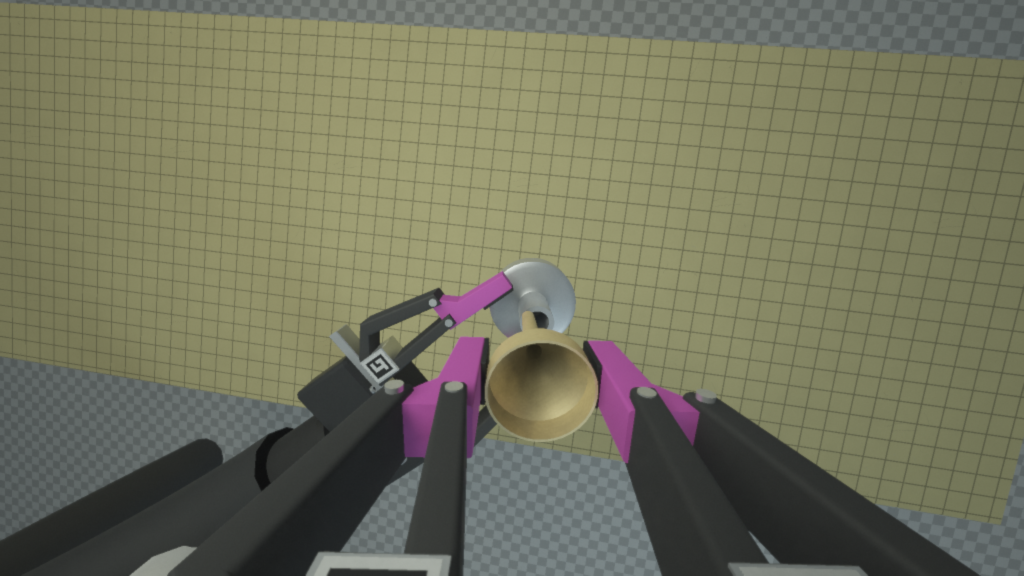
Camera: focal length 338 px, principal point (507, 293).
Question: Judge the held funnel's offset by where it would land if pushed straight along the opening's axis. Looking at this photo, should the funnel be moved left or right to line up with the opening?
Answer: It should be moved right.
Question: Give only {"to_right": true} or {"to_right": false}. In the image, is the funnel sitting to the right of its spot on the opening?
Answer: {"to_right": false}
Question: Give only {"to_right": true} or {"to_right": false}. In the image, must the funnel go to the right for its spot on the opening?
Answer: {"to_right": true}
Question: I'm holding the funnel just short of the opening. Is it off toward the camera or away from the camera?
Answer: It's off toward the camera.
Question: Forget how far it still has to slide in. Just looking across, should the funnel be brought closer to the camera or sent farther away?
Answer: farther away
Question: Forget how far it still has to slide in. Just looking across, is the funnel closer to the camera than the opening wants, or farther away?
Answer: closer
